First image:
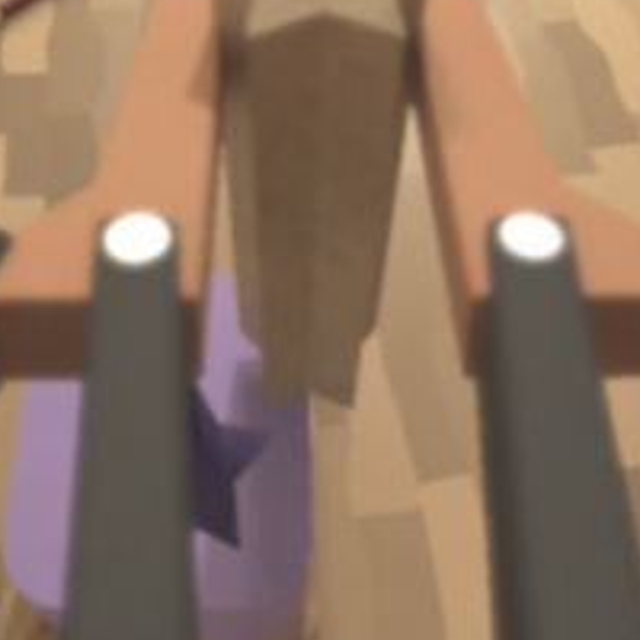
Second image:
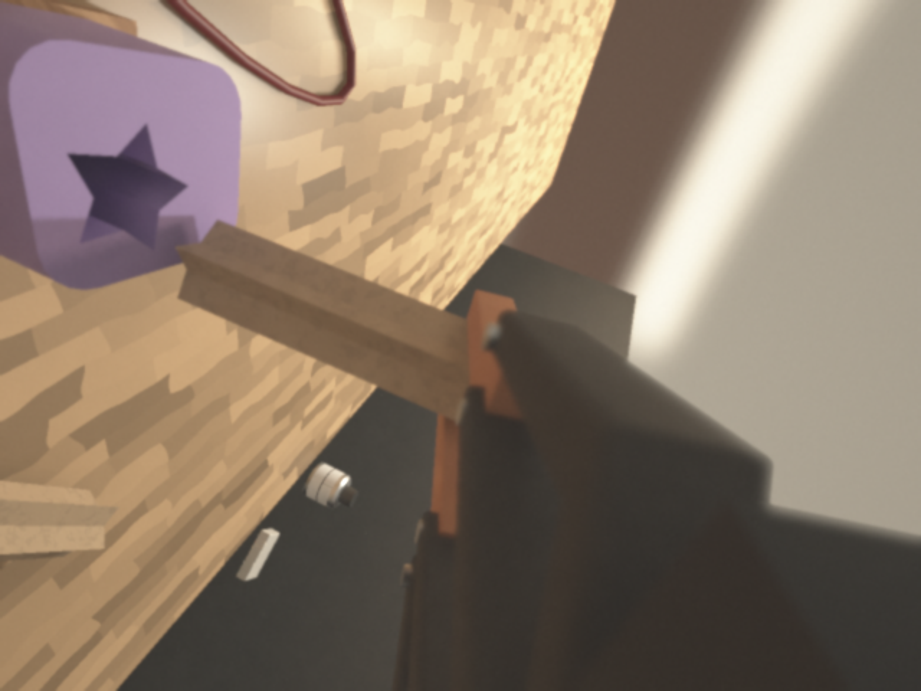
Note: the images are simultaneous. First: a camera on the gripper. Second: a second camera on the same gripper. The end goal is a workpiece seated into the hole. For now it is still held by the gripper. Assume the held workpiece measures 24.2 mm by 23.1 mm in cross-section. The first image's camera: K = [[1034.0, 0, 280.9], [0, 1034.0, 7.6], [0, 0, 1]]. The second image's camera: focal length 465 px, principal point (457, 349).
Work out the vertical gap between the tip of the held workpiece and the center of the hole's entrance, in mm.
3.8 mm

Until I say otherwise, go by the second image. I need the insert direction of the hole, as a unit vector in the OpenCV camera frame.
[-0.91, -0.39, 0.16]

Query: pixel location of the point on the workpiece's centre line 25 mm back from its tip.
(282, 295)

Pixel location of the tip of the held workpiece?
(206, 263)

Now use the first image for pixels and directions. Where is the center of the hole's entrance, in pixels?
(185, 465)

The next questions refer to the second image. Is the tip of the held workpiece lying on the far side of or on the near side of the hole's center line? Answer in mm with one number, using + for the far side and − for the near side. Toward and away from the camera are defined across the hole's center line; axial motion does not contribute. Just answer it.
25.9

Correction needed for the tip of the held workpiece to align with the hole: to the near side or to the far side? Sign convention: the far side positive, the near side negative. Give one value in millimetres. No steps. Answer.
-25.9

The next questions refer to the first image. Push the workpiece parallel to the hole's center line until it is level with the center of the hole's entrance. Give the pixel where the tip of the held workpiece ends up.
(307, 359)

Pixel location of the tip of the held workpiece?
(307, 351)

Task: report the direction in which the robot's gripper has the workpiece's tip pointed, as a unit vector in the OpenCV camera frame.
[0.00, 0.65, 0.76]

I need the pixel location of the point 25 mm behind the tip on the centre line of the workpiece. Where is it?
(310, 288)

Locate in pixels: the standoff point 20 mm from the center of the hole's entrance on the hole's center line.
(176, 426)

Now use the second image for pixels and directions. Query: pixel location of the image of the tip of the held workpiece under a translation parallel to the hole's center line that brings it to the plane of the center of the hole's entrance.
(195, 258)

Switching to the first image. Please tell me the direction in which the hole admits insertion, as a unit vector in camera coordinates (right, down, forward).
[0.00, 0.64, 0.77]

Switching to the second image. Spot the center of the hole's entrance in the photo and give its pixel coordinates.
(131, 193)

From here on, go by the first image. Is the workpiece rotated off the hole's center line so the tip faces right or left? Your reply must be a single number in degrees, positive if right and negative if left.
0

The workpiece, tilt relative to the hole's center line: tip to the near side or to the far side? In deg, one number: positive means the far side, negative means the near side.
-1

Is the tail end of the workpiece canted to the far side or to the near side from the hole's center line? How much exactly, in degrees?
far side, 1°
